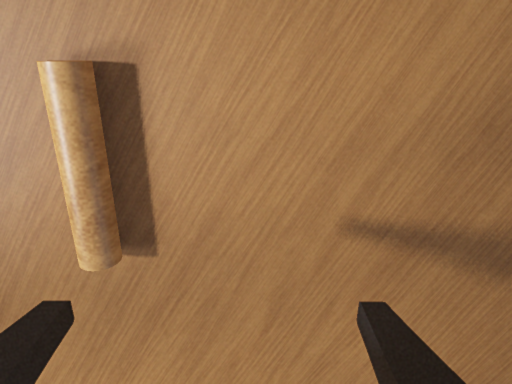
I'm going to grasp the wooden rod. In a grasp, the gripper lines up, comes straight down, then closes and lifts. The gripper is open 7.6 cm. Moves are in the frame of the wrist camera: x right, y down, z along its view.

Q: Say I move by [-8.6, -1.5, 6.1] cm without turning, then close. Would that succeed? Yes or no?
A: No

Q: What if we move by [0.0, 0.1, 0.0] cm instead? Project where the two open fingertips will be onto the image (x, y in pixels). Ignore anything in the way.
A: [72, 313] and [357, 315]
